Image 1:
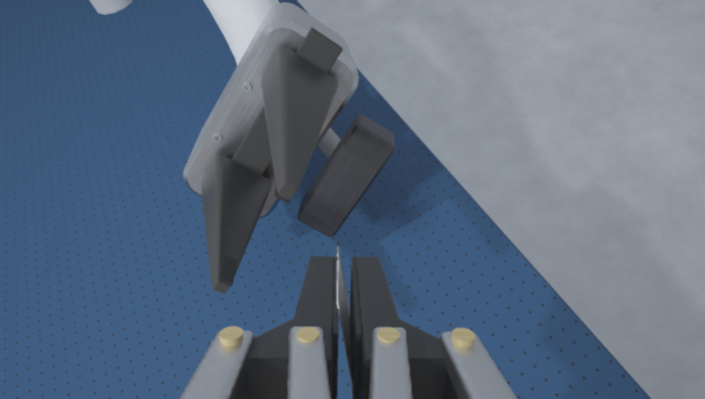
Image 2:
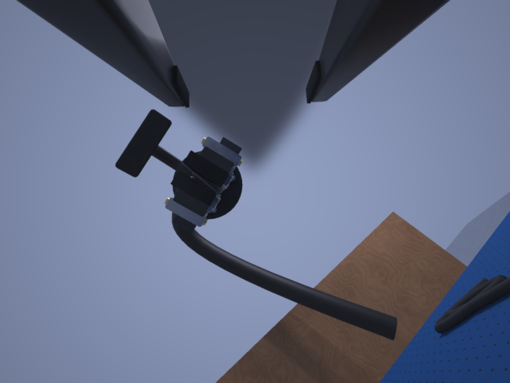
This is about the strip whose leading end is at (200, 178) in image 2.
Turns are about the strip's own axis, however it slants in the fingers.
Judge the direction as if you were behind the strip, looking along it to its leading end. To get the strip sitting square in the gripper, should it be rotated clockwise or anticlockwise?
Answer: clockwise
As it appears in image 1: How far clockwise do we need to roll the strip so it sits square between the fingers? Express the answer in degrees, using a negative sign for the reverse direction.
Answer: 10
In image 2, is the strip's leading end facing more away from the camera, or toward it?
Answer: toward
